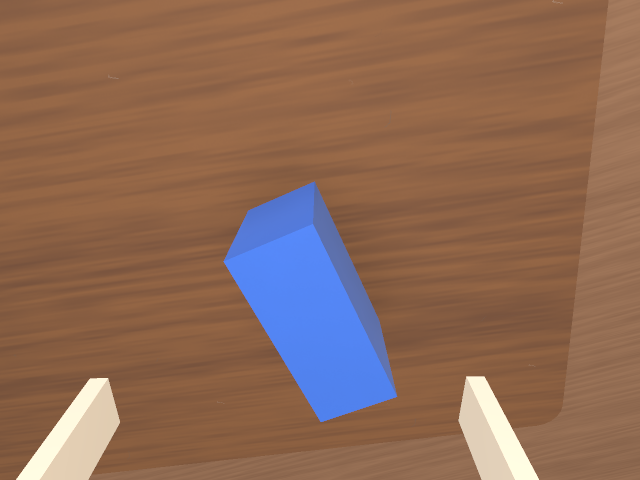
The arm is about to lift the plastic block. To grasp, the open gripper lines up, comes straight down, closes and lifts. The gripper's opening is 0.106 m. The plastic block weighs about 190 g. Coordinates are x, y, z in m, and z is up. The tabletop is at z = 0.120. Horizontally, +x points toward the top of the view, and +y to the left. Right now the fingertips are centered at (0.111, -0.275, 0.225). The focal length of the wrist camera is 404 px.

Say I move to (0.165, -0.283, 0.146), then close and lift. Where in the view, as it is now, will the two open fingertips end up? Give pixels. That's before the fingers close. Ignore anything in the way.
(193, 164) and (439, 162)

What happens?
The fingers miss it, and close on air.

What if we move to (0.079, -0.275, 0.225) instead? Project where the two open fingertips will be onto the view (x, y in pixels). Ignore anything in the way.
(133, 470) and (448, 468)

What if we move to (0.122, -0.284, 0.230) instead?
(131, 383) and (506, 381)
